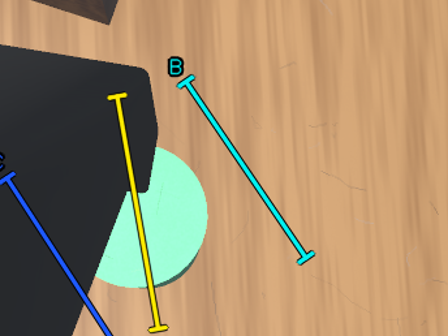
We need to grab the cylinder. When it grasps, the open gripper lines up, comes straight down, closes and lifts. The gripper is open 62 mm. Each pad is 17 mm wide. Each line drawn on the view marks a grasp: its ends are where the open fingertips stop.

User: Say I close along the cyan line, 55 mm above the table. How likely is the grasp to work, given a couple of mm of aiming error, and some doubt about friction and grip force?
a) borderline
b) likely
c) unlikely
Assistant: c
